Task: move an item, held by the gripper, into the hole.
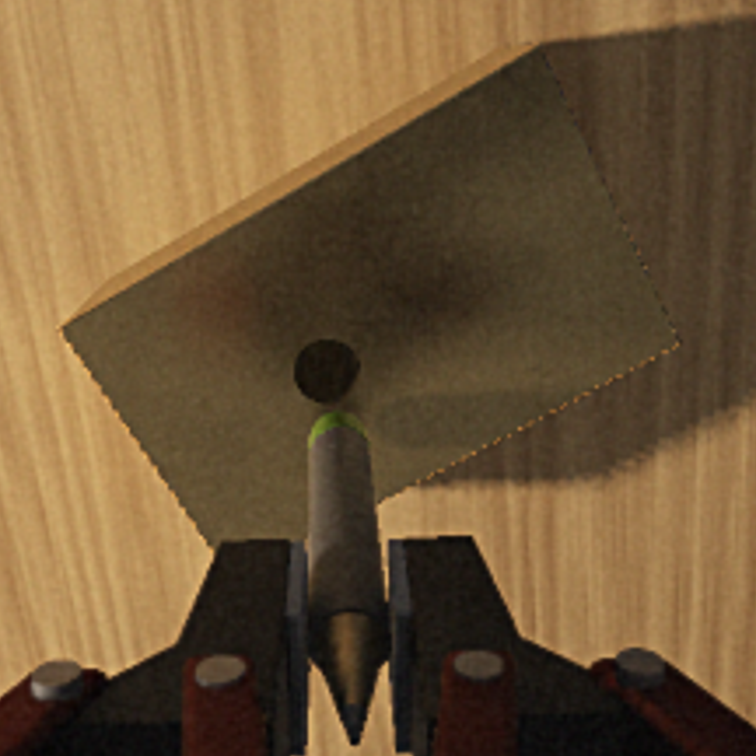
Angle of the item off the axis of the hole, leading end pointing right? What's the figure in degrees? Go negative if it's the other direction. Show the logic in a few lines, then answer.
Leading end at [339, 436]
50 mm back along its center line: [346, 573]
If it were straight, that would be at [340, 563]
The difference has a component of 5.5 px right
At about 7.41 px/mm, that's 5.5 / 7.41 = 0.7 mm
Its tail end leans asin(0.7 / 50) = 1° that way, so its leading end points left
So: -1
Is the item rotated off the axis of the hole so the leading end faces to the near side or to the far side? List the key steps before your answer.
Leading end at [339, 436]
50 mm back along its center line: [346, 573]
If it were straight, that would be at [340, 563]
The difference has a component of 10.5 px to the far side
At about 6.64 px/mm, that's 10.5 / 6.64 = 1.6 mm
Its tail end leans asin(1.6 / 50) = 2° that way, so its leading end points to the near side
So: Near side
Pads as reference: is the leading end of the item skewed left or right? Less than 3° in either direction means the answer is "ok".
ok
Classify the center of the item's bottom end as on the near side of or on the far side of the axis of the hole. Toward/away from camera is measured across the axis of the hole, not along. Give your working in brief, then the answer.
Leading end at [339, 436], hole at [327, 371]
Gap along the axis ≈ 5.6 mm
Pushed straight in, it lands at [338, 425]
Its miss has a component of 53.9 px to the far side
Scale that way ≈ 5.19 px/mm
Offset = 53.9 / 5.19 = 10.4 mm
So: Far side
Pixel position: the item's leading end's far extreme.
[338, 457]
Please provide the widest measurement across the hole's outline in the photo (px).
68 px
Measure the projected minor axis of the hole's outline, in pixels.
65 px
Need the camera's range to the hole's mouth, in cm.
18.8 cm
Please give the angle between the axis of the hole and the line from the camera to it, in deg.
16°
